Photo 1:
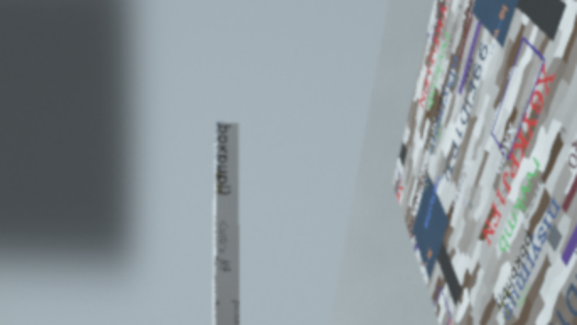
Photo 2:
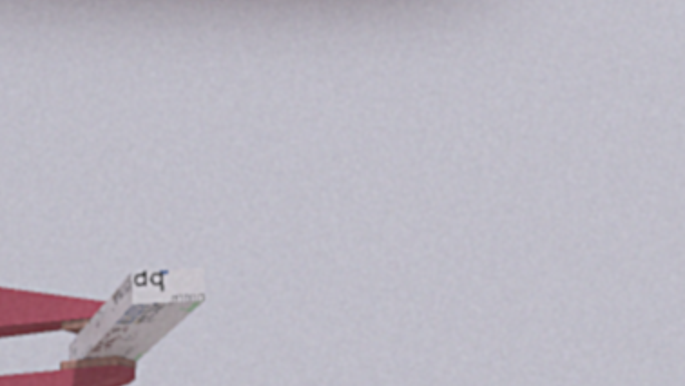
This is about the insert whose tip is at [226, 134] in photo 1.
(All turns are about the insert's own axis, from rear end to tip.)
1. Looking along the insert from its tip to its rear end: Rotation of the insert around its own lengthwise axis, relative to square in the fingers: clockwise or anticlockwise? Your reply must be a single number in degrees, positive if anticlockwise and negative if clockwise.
3.8

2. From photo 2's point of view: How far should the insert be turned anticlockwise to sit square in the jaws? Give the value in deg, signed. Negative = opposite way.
-3.8

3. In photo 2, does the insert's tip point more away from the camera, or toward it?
toward
